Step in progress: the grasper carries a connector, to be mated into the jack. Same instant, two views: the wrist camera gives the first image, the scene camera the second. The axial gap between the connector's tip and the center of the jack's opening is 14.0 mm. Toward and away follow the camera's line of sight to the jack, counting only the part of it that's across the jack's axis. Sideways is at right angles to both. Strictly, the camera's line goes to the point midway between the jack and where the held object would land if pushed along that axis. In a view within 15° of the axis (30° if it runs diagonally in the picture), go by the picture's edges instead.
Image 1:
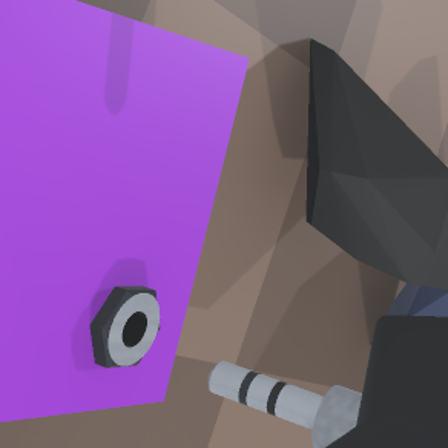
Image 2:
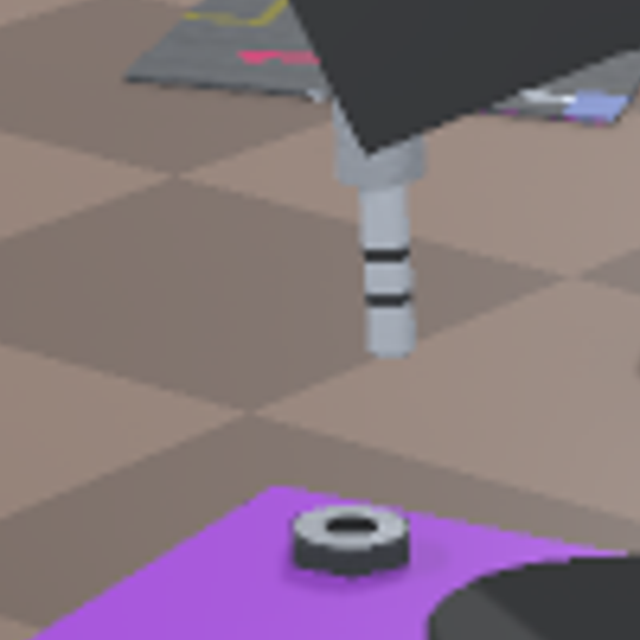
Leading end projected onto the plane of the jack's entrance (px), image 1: (116, 341)
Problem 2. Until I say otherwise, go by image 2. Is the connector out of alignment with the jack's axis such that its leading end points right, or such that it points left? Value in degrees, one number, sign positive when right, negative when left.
5
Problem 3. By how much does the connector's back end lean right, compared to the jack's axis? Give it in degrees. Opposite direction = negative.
-5
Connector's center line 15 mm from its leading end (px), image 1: (335, 419)
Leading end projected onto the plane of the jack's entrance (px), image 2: (389, 526)
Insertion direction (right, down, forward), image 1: [-0.89, -0.15, 0.43]
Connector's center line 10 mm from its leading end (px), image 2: (385, 228)
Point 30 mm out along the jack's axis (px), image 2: (358, 154)
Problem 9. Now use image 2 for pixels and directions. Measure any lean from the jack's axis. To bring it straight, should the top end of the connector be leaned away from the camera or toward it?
Lean it 5 degrees toward the camera.
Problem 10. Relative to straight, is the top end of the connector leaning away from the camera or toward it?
It leans 5 degrees away from the camera.
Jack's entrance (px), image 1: (134, 329)
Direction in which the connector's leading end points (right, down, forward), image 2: [0.02, 0.98, 0.21]
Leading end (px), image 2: (393, 355)
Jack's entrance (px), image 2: (350, 526)
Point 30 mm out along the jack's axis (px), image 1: (353, 403)
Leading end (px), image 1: (214, 375)
